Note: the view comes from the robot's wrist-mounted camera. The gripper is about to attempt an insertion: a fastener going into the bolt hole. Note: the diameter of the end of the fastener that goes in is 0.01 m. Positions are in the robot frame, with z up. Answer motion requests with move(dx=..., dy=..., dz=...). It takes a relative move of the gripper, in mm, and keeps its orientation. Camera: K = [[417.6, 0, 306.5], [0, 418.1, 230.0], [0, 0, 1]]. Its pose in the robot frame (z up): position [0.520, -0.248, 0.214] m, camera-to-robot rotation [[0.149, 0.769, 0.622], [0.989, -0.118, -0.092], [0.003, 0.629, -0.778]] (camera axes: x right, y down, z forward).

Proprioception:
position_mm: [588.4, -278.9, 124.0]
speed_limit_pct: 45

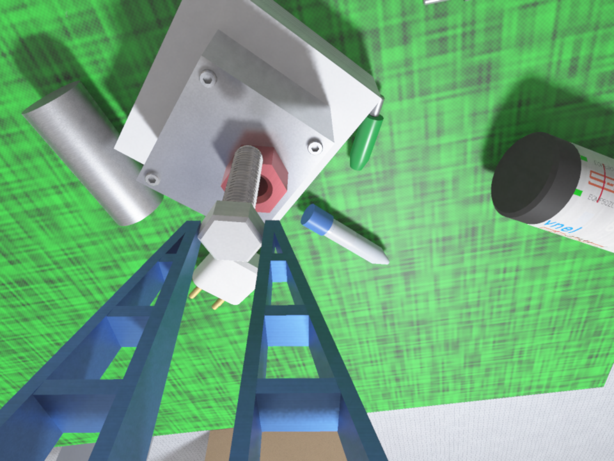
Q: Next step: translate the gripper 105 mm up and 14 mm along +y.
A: move(dx=0.0, dy=14.0, dz=105.0)
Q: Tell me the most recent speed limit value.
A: 45%
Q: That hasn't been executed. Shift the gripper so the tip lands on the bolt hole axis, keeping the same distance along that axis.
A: move(dx=17.2, dy=-2.8, dz=0.0)
